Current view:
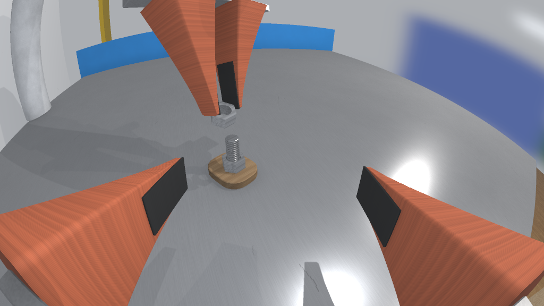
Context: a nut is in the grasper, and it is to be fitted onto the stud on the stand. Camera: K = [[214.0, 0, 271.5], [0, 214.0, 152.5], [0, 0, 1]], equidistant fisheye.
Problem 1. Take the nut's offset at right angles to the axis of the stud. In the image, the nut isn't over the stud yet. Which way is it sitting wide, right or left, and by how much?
Left, 6 mm
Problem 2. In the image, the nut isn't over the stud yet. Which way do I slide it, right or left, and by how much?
Right, 6 mm
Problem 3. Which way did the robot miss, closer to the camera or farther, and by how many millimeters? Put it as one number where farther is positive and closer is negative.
+5 mm
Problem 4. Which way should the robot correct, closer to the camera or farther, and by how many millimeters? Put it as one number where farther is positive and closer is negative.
-5 mm
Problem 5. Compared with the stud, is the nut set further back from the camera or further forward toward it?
Further back
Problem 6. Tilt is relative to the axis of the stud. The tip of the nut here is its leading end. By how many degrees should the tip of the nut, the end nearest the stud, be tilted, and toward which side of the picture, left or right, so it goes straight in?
7° to the right
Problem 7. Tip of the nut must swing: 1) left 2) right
2
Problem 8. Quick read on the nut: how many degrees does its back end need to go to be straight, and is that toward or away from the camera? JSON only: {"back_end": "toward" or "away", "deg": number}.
{"back_end": "away", "deg": 18}
